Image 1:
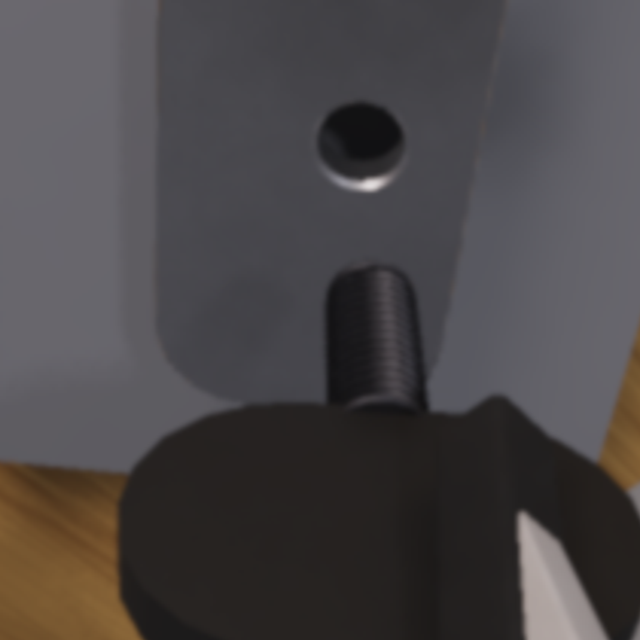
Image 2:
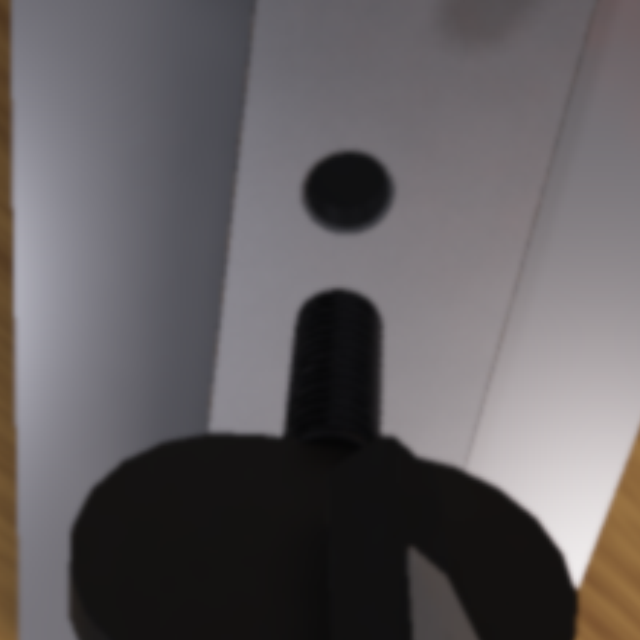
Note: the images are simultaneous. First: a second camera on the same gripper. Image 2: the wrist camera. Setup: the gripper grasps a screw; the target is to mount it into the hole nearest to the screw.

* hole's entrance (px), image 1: (360,145)
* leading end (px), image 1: (370,298)
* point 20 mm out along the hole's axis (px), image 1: (356,230)
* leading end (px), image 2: (339,323)
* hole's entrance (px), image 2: (347,193)
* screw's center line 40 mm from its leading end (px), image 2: (322,592)
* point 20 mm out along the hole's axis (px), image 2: (352,274)
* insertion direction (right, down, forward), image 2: [0.00, -0.64, 0.77]
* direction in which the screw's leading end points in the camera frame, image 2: [0.06, -0.67, 0.74]
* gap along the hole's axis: 31.9 mm
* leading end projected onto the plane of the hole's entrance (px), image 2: (333,185)
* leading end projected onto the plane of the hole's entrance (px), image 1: (376,152)
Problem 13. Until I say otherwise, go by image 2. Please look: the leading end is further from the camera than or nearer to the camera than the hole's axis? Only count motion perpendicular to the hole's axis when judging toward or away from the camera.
nearer
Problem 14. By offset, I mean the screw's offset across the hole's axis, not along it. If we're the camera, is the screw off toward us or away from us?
toward us
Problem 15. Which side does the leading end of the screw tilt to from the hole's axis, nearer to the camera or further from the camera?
nearer
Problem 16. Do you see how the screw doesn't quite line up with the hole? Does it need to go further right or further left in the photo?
It needs to go further right.
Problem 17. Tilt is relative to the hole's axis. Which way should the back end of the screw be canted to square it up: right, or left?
It should be canted right.
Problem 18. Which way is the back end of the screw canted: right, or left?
It's canted left.
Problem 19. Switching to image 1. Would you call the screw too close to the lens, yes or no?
No
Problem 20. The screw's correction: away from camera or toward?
Toward the camera.
